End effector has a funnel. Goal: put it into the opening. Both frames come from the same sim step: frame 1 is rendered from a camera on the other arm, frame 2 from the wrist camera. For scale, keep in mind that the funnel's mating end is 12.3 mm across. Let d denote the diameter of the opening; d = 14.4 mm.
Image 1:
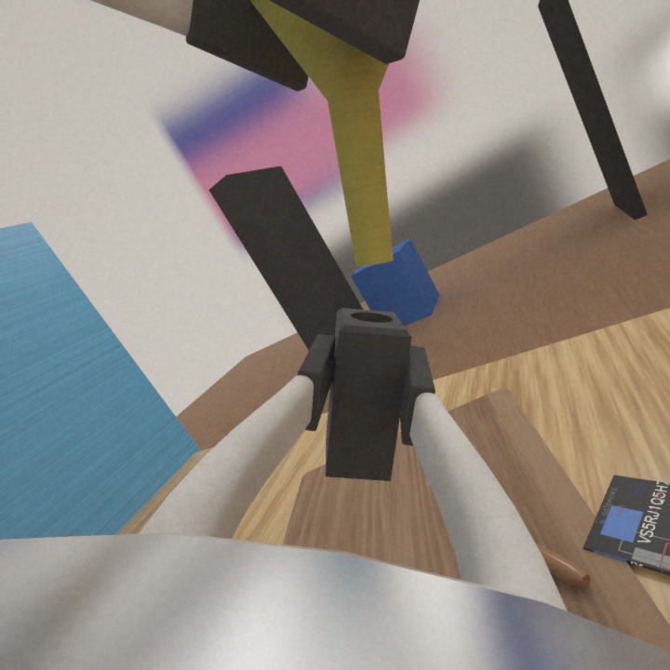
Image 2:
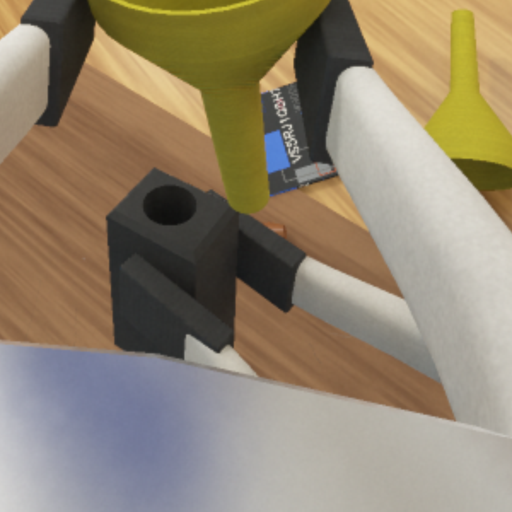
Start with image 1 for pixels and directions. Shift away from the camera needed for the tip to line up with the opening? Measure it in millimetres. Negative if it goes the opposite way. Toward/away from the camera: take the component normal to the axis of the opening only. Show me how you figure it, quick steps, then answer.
Image 1: tip at (374, 262), opening at (371, 317)
Image 2: tip at (248, 195), opening at (169, 204)
Let g be the gap along the axis, d the offset away from image 1's camera, and s the offset to the right in image 1
s ≈ -1.1 mm
In image 1 it looks 14.2 mm out along the axis: 0.98 g + 0.22 d = 14.2
In image 2 it looks 18.1 mm across the axis (right is positive): -0.75 d + 0.66 s = 18.1
Solving: g = 20.1 mm, d = -25.1 mm
Answer: 25.1

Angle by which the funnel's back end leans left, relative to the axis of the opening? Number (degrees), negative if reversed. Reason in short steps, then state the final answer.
Tip at (374, 262)
30 mm back along its center line: (358, 139)
If it were straight, that would be at (388, 137)
The difference has a component of 29.7 px left
At about 4.13 px/mm, that's 29.7 / 4.13 = 7.2 mm
Its back end leans asin(7.2 / 30) = 14° that way, so its tip points right
Answer: 14

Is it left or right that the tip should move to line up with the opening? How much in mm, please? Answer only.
Right, 1.1 mm

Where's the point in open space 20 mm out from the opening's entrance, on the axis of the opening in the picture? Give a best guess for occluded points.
(378, 256)

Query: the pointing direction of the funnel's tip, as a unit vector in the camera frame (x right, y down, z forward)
[0.16, 0.95, 0.25]

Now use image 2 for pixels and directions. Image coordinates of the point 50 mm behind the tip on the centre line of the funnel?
(221, 38)

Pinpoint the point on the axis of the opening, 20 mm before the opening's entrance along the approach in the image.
(168, 145)

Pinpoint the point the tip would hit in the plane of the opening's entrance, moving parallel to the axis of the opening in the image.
(245, 258)

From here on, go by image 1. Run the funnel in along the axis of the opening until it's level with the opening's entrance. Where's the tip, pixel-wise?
(365, 336)

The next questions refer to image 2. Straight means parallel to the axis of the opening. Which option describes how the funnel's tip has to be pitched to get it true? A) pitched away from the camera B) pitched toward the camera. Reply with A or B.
B
